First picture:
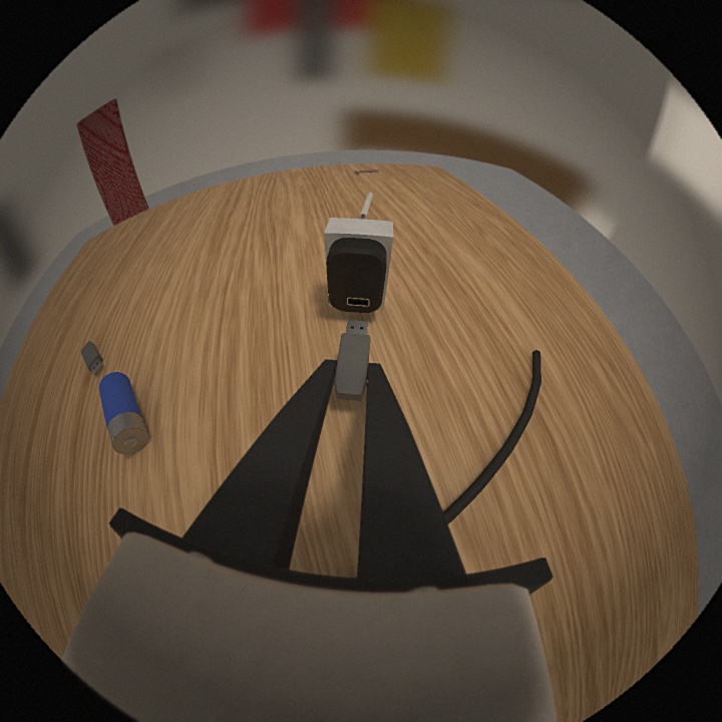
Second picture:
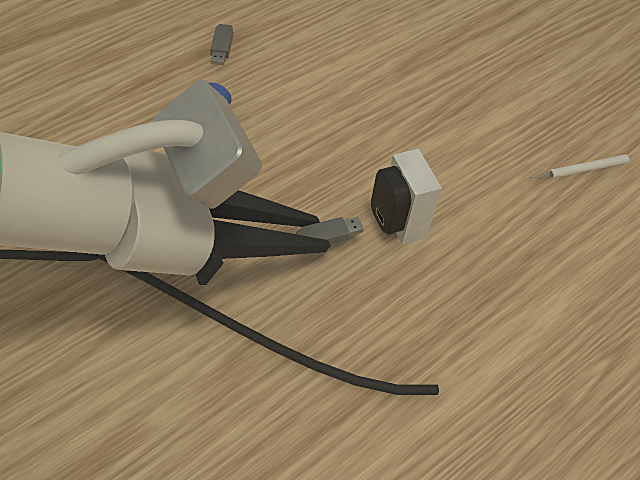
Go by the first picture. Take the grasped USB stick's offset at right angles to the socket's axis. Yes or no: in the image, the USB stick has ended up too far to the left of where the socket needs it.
No
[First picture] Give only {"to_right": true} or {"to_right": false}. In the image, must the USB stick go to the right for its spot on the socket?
{"to_right": false}
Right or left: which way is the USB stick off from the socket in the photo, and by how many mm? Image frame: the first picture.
Right, 1.2 mm
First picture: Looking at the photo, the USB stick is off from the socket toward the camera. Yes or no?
No
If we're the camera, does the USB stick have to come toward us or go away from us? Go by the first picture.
toward us
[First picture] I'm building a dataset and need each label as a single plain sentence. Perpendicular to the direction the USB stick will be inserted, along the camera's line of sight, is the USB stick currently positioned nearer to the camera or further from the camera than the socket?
It is positioned further from the camera.
